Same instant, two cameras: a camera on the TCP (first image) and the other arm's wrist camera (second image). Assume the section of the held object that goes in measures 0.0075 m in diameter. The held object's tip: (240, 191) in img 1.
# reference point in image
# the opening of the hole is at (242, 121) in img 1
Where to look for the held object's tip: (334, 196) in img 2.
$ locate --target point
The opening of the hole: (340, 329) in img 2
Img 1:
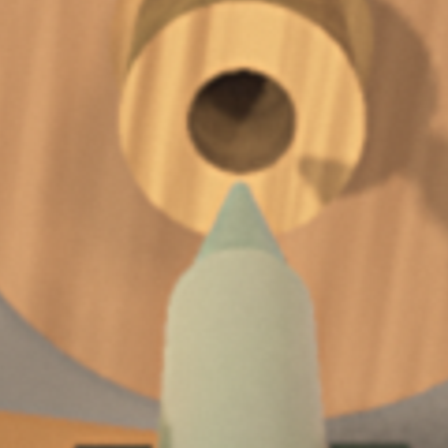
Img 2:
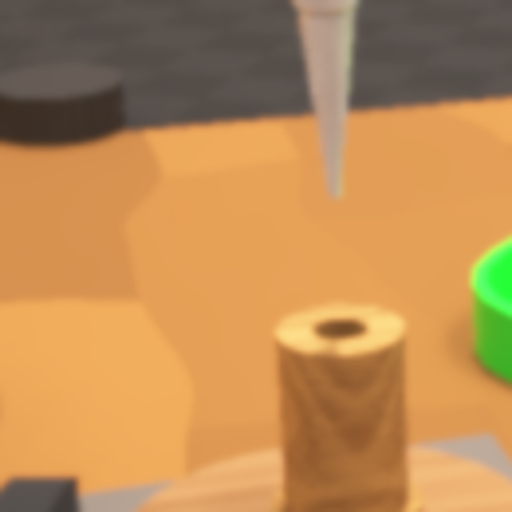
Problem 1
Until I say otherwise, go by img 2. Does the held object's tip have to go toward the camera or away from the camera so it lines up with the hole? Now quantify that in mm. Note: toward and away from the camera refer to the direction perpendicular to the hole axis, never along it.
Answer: 0 mm
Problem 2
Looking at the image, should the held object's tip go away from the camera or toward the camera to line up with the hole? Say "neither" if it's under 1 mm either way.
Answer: neither
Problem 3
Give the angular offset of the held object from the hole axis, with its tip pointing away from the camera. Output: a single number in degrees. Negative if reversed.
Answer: 0
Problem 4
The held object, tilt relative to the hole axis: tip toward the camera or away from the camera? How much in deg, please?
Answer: 0°
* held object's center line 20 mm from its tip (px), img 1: (240, 278)
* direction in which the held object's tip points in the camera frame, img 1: [-0.01, -0.26, 0.96]
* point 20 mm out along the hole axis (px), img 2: (334, 197)
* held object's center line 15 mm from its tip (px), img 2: (329, 93)
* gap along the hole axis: 20 mm
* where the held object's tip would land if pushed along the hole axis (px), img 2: (339, 328)
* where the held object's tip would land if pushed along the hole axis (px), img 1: (239, 121)
